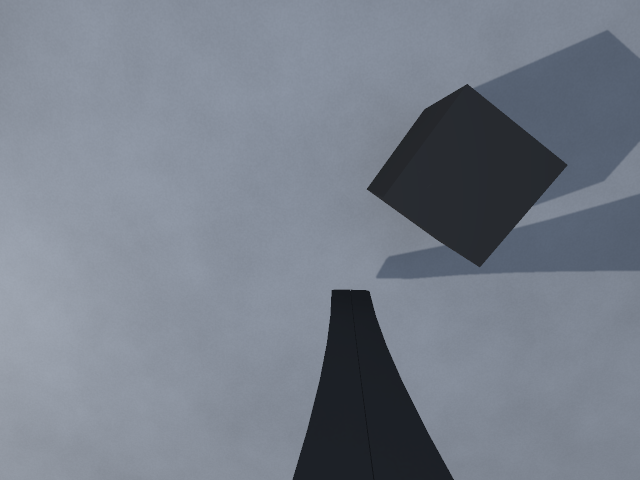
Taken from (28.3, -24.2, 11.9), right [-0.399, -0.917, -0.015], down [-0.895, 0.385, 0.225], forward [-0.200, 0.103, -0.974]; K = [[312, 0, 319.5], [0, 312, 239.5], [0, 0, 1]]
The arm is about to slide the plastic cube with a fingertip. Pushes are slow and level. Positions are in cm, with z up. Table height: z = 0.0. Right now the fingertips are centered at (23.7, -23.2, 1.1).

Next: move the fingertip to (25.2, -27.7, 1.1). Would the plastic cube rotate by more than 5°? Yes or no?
Yes
